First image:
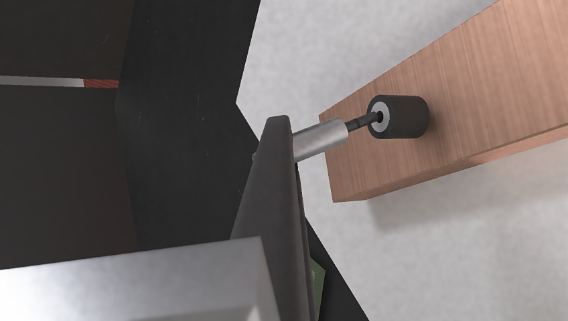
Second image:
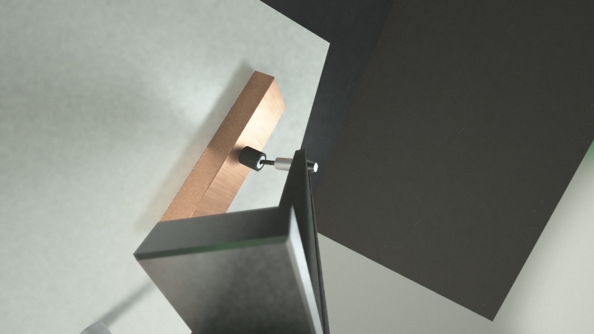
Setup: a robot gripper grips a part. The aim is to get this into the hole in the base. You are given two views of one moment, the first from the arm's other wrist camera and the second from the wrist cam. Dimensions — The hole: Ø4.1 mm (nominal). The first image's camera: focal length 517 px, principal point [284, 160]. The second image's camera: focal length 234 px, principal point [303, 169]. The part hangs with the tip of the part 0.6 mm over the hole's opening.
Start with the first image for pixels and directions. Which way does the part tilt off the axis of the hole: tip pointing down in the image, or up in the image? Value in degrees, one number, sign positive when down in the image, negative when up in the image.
-19

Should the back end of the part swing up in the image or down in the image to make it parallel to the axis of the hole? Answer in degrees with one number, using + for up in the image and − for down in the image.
+19

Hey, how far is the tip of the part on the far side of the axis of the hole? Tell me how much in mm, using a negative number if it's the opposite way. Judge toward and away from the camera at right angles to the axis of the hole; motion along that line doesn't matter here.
+1.1

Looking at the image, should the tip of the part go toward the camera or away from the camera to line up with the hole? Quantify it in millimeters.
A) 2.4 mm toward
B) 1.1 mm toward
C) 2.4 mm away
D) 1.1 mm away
B

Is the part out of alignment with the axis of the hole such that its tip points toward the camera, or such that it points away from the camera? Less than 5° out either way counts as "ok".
toward

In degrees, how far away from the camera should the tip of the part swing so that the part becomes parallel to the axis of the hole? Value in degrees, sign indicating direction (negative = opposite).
+6
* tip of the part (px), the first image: [376, 115]
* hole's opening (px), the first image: [379, 116]
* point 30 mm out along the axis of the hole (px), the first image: [300, 116]
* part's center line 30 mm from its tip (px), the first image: [297, 146]
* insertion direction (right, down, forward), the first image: [0.88, -0.03, 0.47]
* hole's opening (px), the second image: [261, 162]
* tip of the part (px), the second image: [262, 161]
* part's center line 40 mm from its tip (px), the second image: [309, 166]
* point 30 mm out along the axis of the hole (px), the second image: [295, 178]
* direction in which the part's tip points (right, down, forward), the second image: [-0.88, -0.10, 0.46]
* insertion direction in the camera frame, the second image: [-0.88, -0.39, 0.26]
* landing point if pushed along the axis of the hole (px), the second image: [261, 161]
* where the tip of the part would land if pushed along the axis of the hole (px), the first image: [377, 115]

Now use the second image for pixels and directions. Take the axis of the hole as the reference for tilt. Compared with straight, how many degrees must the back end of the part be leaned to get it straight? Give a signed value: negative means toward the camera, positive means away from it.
+14°

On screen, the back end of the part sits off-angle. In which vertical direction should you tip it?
Down

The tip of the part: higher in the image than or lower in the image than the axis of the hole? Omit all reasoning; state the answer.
higher
